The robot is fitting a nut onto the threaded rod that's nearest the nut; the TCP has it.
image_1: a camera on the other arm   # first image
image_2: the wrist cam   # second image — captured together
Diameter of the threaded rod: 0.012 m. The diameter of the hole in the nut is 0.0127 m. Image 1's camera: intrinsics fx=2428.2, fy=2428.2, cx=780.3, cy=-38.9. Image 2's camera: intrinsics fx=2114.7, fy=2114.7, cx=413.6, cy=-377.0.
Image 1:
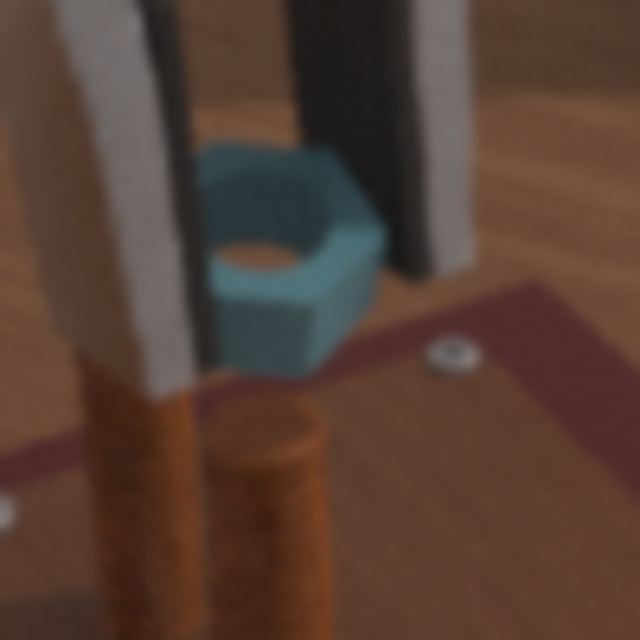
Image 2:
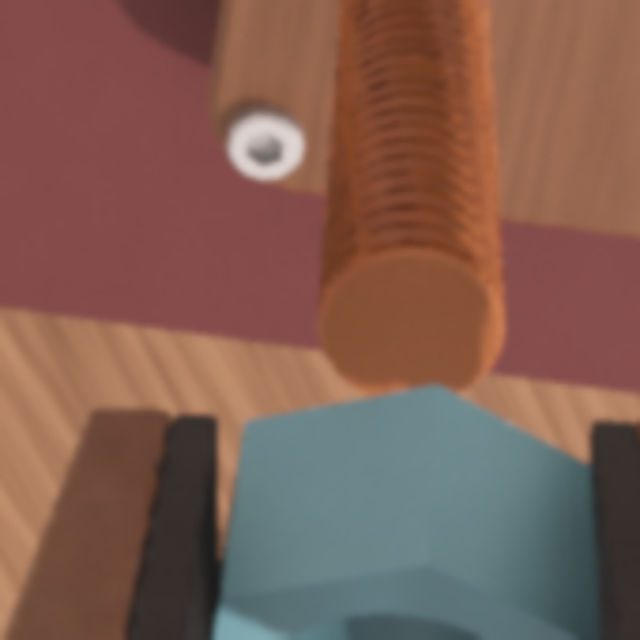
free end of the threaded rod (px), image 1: (262, 424)
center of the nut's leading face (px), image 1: (253, 295)
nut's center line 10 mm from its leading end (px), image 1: (262, 220)
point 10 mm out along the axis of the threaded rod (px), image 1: (257, 336)
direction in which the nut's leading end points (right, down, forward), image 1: [-0.21, 0.76, 0.62]
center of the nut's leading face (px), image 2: (407, 498)
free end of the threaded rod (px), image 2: (411, 331)
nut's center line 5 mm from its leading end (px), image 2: (402, 584)
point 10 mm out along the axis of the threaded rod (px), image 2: (410, 443)
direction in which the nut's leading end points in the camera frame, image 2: [0.05, -0.58, 0.81]
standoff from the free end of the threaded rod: 15 mm
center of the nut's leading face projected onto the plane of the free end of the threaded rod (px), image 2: (409, 330)
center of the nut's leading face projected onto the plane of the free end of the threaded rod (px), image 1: (260, 424)
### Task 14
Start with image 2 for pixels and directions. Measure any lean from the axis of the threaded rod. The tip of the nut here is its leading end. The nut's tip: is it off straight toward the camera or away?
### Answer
Toward, by 16.8°.
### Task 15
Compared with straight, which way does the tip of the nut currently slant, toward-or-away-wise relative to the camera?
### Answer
Toward the camera
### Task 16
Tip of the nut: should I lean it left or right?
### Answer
Left.
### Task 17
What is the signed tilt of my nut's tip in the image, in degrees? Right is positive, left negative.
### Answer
2.7°
